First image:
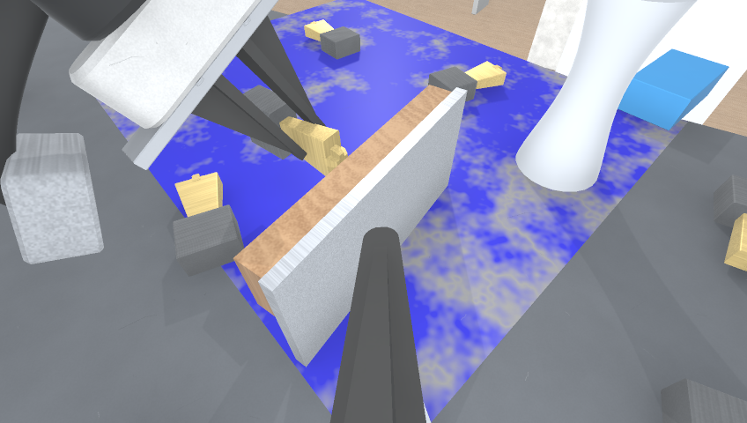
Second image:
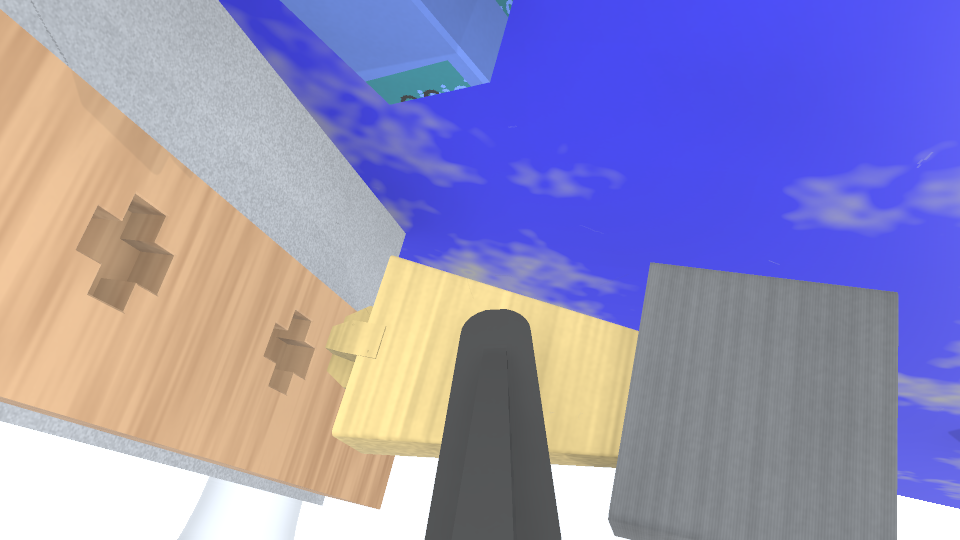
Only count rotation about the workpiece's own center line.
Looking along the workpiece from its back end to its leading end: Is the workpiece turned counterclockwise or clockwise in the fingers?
Counterclockwise
